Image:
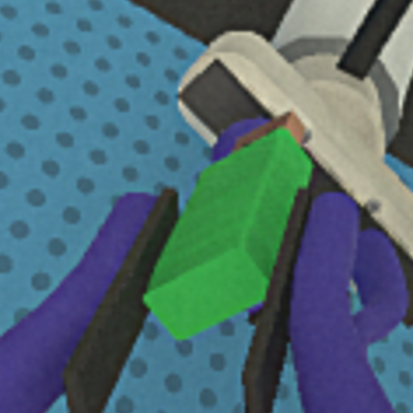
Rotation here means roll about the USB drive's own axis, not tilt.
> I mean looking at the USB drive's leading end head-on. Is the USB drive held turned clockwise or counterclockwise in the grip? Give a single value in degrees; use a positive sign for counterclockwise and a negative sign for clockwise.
-30
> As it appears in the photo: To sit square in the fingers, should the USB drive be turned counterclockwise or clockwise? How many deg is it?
30 deg clockwise
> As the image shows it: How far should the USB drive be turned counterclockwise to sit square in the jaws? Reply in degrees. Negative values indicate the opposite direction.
-30
